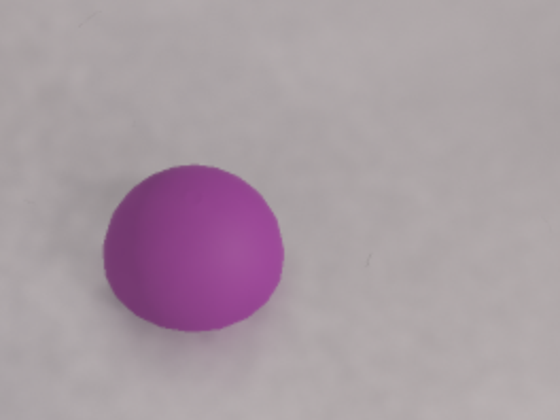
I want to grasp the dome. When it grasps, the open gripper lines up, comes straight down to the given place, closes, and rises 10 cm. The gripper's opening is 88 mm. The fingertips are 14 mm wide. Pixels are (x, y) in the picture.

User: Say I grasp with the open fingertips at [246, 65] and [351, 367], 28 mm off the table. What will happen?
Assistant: The fingers miss it, and close on air.
